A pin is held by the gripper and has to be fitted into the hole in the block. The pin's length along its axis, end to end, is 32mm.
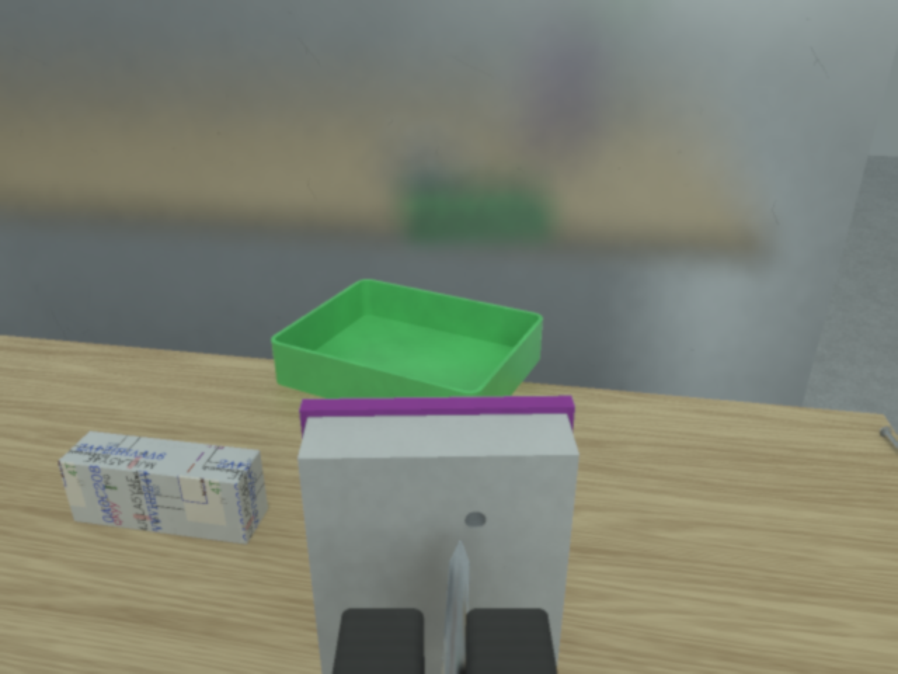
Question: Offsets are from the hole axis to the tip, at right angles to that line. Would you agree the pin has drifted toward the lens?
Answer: Yes
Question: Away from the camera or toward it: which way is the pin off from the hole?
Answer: toward
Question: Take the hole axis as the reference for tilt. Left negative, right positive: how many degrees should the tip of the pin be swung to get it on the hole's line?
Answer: -4.8°
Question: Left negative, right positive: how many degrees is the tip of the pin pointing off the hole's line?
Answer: 4.8°
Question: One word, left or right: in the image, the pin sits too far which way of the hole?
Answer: left
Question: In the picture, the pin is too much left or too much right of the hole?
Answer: Too much left
